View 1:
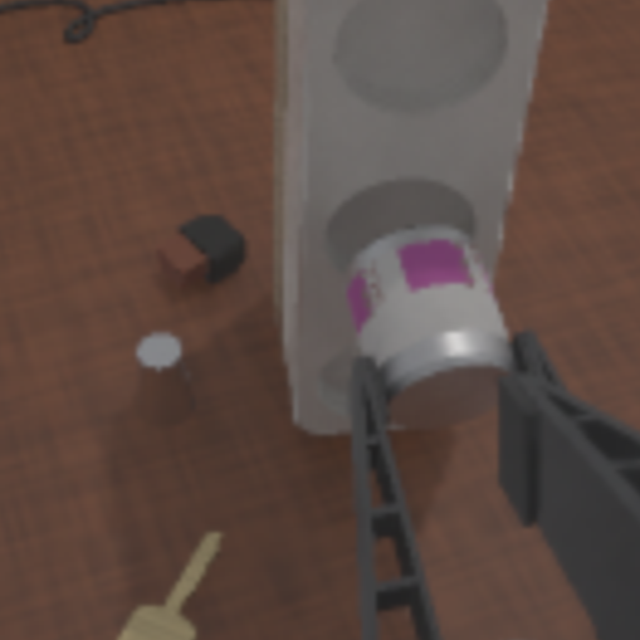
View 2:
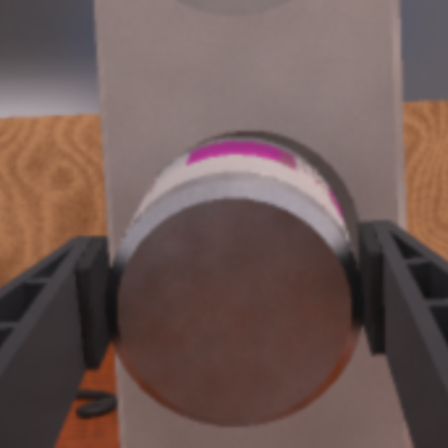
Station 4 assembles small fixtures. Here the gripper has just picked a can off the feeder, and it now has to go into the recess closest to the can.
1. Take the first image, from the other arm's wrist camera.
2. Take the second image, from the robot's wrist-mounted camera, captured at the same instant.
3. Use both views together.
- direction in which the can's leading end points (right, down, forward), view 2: [-0.01, -0.25, 0.97]
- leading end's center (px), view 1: [409, 262]
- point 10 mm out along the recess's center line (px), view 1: [406, 261]
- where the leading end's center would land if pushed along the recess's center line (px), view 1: [401, 230]
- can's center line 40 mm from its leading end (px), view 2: [234, 307]
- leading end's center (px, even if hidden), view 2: [240, 237]

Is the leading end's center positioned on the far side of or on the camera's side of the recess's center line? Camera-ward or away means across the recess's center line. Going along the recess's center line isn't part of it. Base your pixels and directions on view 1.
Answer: camera's side
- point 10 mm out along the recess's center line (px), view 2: [242, 248]
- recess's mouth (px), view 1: [400, 235]

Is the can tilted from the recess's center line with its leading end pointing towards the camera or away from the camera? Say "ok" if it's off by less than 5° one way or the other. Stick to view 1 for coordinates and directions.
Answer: towards
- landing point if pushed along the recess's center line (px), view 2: [249, 231]
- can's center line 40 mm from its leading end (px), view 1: [448, 391]
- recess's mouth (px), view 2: [249, 242]

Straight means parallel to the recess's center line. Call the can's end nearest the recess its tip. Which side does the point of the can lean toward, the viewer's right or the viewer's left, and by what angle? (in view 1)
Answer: The viewer's left, 4°

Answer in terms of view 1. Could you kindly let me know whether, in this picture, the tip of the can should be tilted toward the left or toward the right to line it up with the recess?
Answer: The tip should be tilted toward the right.
